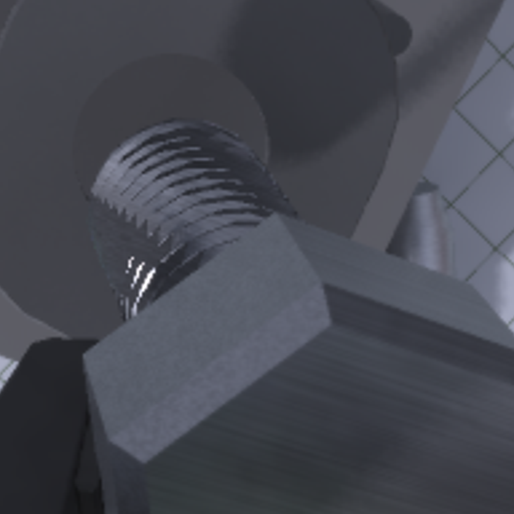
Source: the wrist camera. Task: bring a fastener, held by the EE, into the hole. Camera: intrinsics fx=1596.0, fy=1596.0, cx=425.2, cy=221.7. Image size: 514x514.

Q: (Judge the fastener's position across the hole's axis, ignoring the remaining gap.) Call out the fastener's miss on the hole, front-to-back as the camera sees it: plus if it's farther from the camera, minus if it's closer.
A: +3.6 mm

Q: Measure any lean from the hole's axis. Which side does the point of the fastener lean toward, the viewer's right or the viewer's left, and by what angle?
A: The viewer's left, 2°

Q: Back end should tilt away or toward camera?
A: toward

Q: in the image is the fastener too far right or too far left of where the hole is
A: too far left

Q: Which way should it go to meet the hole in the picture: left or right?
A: Right
